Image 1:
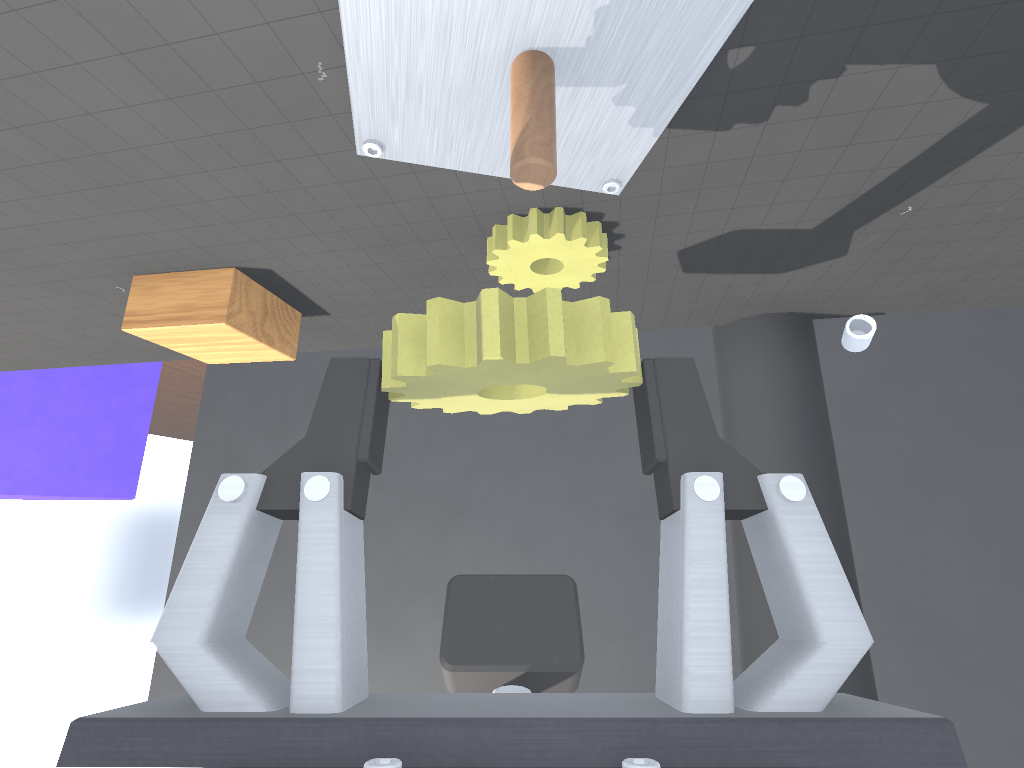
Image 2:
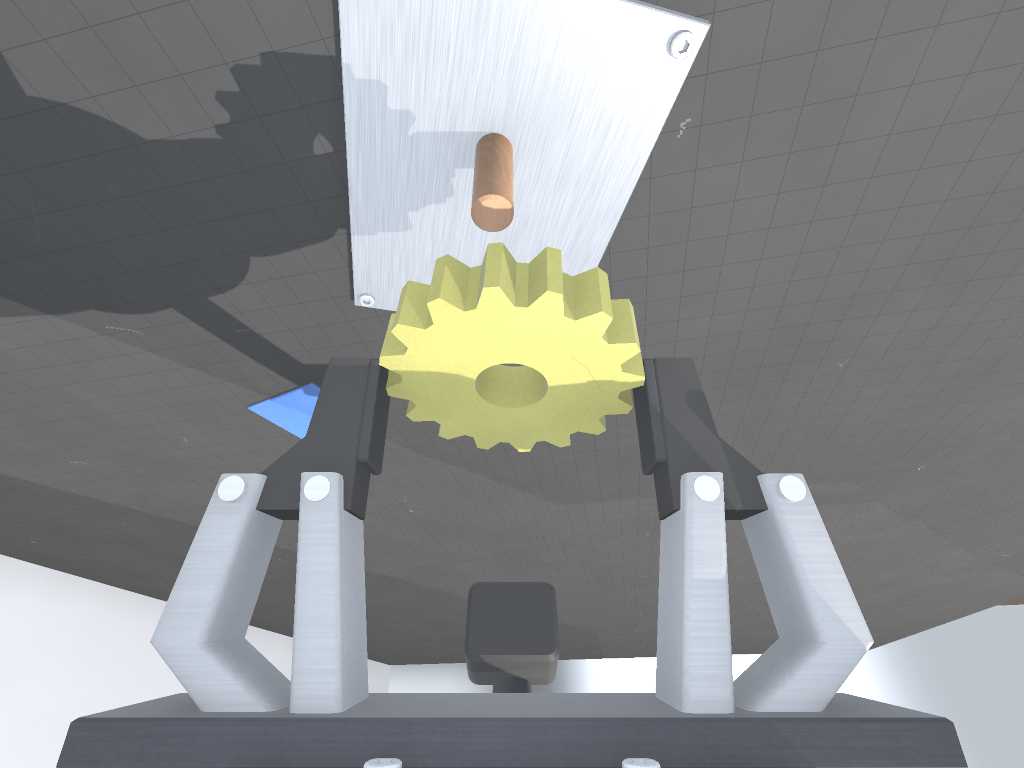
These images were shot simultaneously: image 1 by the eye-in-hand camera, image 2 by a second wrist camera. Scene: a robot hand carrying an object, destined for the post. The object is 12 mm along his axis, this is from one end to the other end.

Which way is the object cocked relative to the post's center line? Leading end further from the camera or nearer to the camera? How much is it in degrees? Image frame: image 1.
2° nearer

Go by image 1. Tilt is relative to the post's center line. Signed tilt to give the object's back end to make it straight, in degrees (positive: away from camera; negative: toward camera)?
-2°

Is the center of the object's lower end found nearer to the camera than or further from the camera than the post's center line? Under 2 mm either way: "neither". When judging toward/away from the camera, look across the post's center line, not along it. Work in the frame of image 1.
nearer

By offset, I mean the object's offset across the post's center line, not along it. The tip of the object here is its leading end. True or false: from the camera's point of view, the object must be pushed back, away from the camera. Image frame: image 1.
True

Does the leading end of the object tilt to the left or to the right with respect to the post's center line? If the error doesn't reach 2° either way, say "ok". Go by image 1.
left
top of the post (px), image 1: [533, 177]
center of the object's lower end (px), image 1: [510, 339]
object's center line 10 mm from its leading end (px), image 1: [512, 383]
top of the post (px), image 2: [492, 215]
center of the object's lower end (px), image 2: [513, 344]
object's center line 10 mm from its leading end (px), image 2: [511, 379]
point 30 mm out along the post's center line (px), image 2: [489, 291]
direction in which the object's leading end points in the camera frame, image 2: [0.04, -0.79, 0.61]
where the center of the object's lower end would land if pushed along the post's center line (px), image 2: [512, 224]
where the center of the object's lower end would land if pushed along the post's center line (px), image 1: [511, 169]
